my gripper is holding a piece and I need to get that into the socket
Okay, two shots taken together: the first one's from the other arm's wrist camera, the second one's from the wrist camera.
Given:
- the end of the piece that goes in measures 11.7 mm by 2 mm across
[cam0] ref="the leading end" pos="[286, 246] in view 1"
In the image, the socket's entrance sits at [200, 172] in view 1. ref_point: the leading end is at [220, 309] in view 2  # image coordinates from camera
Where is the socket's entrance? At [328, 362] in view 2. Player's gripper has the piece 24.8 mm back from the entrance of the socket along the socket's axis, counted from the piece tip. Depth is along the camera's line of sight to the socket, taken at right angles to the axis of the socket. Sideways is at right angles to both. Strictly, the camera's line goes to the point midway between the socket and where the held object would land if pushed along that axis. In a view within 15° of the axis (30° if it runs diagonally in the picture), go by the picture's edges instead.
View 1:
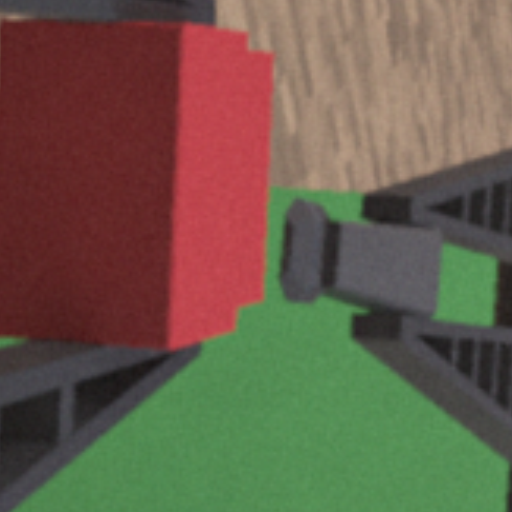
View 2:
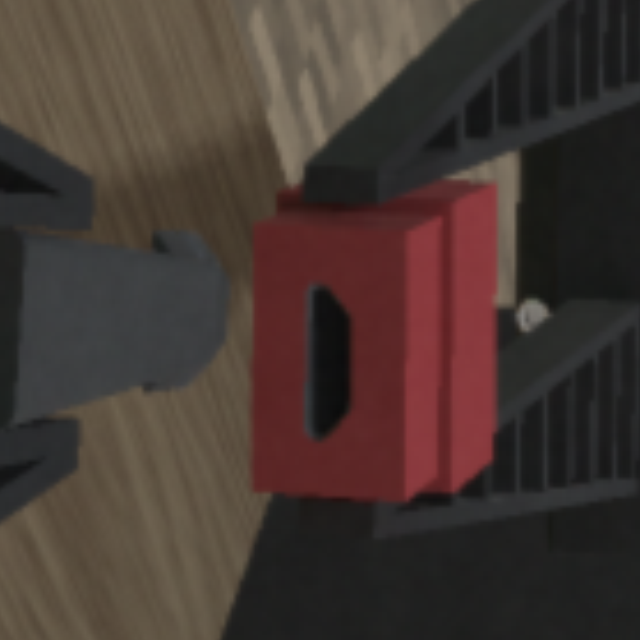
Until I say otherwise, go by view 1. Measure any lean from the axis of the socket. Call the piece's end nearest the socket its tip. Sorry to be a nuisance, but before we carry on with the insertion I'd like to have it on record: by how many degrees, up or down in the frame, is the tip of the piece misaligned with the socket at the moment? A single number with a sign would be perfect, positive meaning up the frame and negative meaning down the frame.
+8°

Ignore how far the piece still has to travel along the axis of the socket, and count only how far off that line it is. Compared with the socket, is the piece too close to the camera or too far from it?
Too far

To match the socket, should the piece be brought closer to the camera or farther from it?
Closer

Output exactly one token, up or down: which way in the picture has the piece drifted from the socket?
down

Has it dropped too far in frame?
Yes
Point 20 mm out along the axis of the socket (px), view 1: [276, 167]
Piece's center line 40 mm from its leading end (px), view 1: [394, 269]
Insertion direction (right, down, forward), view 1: [-0.18, -0.03, -0.98]
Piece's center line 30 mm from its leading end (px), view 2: [56, 319]
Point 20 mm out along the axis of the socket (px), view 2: [245, 410]
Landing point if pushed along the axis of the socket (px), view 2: [326, 261]
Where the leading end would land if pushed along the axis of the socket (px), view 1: [193, 265]
